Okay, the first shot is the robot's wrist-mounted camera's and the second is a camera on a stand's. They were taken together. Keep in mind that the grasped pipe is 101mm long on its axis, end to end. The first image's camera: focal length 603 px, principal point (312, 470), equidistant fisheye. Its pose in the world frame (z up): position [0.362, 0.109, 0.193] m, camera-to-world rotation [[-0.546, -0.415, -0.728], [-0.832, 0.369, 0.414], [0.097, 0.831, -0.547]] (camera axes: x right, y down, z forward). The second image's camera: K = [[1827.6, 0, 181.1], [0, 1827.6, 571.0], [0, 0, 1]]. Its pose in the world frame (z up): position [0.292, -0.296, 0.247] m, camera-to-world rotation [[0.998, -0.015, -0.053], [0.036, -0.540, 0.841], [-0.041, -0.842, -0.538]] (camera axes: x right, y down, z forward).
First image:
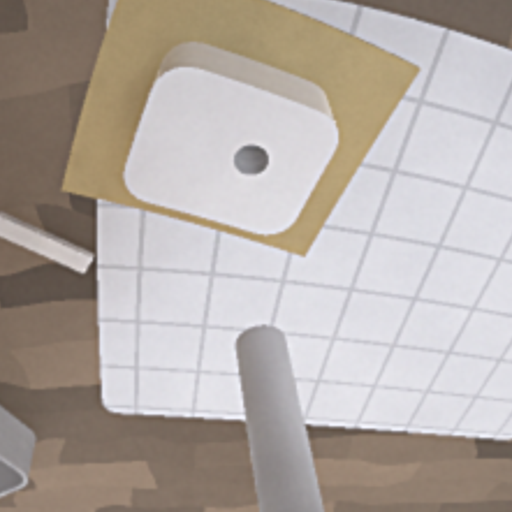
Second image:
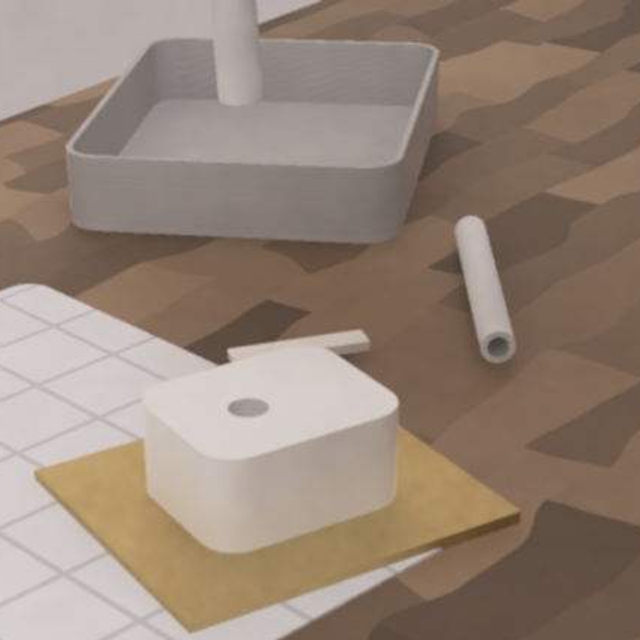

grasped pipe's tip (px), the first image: (260, 343)
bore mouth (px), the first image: (251, 160)
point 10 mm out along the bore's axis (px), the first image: (251, 174)
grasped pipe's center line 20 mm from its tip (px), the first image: (273, 413)
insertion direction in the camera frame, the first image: [-0.10, -0.83, 0.55]
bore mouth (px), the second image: (248, 407)
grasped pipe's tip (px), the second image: (240, 96)
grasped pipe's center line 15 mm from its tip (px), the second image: (236, 39)
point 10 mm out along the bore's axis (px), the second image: (247, 375)
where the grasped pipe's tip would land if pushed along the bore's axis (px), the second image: (248, 407)
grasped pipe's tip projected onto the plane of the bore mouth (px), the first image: (251, 160)
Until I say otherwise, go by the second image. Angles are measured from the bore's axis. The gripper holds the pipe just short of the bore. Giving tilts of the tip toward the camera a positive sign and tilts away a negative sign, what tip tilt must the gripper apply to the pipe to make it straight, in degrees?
+4°
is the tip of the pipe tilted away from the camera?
yes
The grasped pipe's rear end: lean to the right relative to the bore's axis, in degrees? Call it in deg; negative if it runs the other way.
-3
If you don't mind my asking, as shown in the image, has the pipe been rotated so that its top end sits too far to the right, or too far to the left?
Its top end sits 3° too far to the left.
